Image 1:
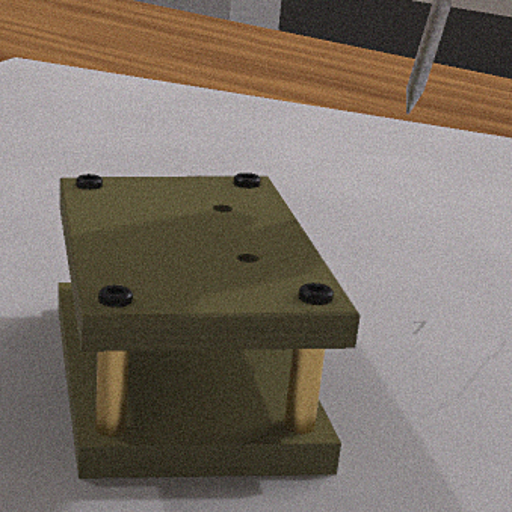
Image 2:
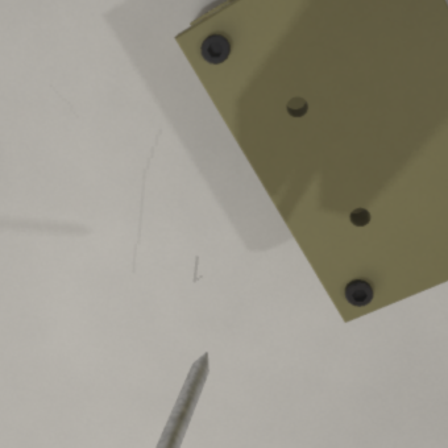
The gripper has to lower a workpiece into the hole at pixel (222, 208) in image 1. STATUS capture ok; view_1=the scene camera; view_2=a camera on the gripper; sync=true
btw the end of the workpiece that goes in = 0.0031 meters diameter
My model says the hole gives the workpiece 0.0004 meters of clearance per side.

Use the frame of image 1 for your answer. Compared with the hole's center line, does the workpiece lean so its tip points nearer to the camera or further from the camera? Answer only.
Further

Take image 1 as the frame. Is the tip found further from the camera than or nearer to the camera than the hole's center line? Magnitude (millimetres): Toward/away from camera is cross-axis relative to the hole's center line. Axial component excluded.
12 mm further

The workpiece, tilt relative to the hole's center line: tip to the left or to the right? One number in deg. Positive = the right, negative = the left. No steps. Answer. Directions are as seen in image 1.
-7.8

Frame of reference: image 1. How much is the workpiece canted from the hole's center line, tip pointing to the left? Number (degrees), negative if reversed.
7.8
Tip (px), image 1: (407, 113)
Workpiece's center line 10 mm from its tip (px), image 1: (424, 60)
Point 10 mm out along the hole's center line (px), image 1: (226, 156)
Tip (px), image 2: (206, 352)
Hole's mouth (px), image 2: (360, 217)
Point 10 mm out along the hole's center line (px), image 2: (369, 242)
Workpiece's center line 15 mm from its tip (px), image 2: (182, 411)
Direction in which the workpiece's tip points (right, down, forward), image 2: [0.30, -0.24, 0.92]
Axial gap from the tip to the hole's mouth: 17 mm
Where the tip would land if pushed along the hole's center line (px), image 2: (214, 299)
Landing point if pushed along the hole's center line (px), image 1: (394, 201)
